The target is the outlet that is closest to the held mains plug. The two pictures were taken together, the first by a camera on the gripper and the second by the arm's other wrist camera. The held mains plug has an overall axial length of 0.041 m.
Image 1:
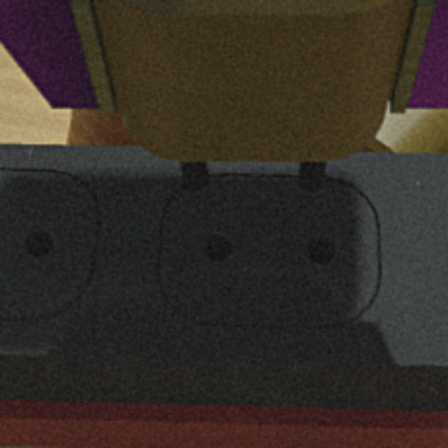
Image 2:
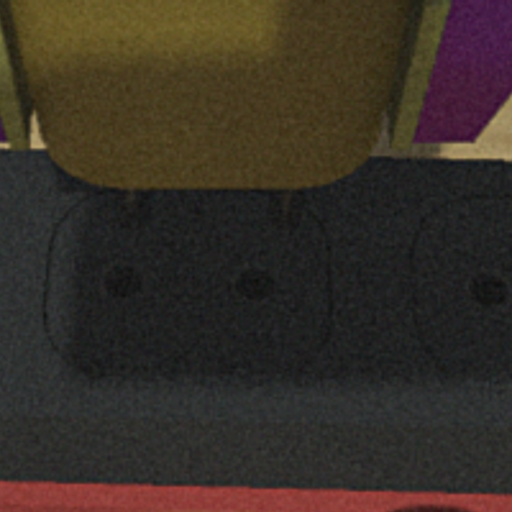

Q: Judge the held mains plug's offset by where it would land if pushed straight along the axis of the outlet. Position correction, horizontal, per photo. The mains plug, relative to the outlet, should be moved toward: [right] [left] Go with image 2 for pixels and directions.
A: Left
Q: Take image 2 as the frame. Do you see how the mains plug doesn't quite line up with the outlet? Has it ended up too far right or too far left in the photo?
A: It's ended up too far right.
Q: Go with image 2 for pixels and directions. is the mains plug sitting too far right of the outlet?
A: yes
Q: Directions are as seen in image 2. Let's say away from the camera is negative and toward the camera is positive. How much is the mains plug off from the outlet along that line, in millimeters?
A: +2 mm
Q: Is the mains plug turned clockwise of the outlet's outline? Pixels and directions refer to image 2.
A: No.
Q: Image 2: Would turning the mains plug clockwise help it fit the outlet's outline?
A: Yes.
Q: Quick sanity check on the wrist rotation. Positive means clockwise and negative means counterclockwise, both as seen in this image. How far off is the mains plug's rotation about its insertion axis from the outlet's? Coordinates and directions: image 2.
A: -2°
